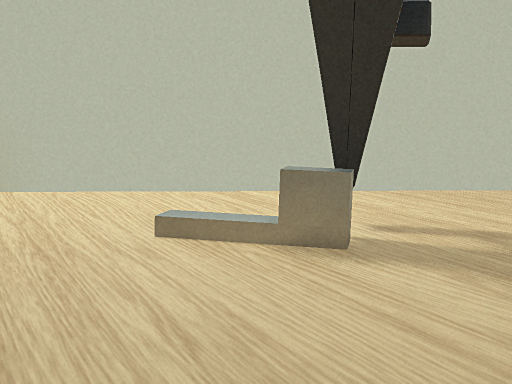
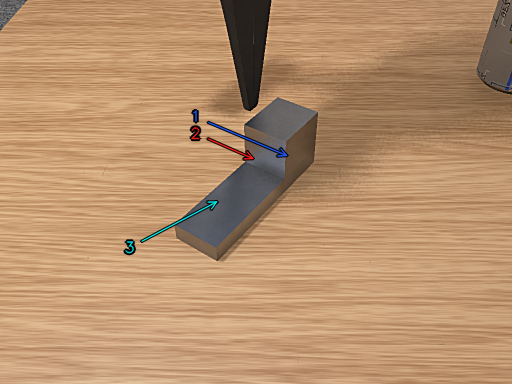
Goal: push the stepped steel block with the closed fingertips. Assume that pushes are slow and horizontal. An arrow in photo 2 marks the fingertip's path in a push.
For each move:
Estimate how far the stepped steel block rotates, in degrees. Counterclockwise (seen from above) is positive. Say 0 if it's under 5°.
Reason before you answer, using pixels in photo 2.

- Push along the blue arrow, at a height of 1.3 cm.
Center of mass: (265, 165)
Path: (208, 122) to (286, 155)
Looking along the push, its line passes 1.7 cm left of the center of mass.
Pushing on the left turns it clockwise.
Answer: -20
